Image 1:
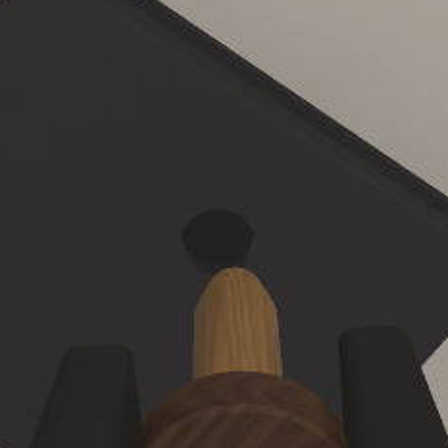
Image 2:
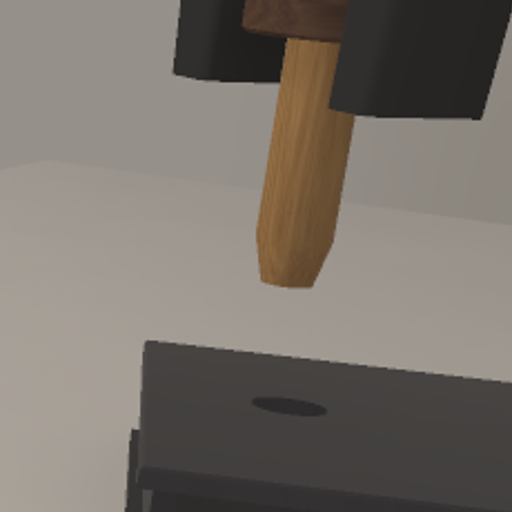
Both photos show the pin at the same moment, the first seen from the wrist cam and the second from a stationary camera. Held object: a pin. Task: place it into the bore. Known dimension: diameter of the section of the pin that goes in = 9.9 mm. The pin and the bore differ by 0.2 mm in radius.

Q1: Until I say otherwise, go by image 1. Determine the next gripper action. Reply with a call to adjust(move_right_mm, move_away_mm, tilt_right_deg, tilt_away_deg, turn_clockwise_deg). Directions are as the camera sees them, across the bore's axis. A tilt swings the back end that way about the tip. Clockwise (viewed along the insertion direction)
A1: adjust(-2.1, 2.2, 0, 0, 0)
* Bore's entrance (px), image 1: [217, 242]
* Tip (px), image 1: [234, 291]
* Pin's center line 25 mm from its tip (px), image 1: [239, 419]
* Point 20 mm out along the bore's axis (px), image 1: [218, 324]
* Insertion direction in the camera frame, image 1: [-0.03, -0.30, 0.95]
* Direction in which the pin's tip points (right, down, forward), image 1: [-0.03, -0.30, 0.95]
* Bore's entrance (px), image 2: [289, 406]
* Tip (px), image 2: [286, 283]
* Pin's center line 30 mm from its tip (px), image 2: [326, 48]
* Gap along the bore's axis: 16.1 mm
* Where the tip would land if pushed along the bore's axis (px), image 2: [266, 403]
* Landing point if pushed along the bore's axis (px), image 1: [232, 227]
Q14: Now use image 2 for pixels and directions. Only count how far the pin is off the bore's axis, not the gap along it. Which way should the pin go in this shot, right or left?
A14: It should go right.
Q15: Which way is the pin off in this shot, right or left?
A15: It's off to the left.
